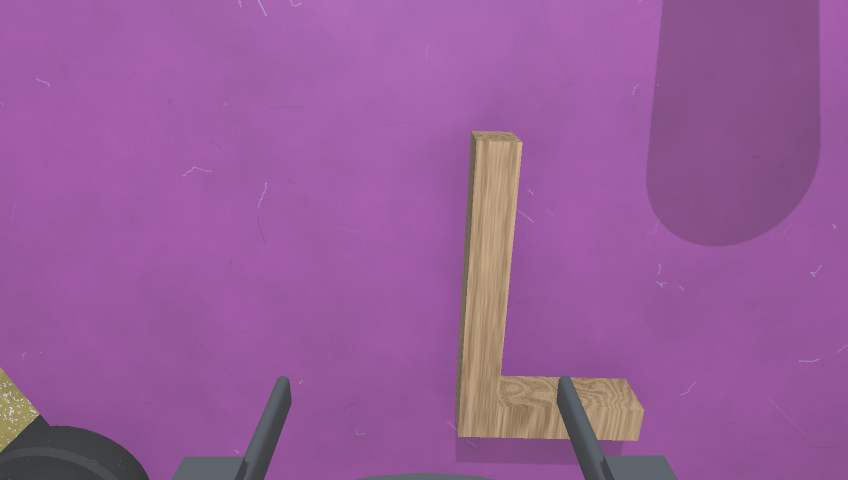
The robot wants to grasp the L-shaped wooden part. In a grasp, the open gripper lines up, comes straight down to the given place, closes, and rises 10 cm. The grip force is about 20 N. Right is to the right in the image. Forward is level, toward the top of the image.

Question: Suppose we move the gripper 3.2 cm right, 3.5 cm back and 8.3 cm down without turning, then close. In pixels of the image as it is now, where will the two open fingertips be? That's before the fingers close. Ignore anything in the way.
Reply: [406, 343] and [576, 343]

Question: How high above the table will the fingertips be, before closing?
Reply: 2.9 cm

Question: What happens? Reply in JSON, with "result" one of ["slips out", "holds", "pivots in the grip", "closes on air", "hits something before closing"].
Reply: {"result": "closes on air"}

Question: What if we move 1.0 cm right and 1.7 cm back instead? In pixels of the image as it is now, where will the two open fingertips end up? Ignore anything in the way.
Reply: [328, 436] and [584, 436]
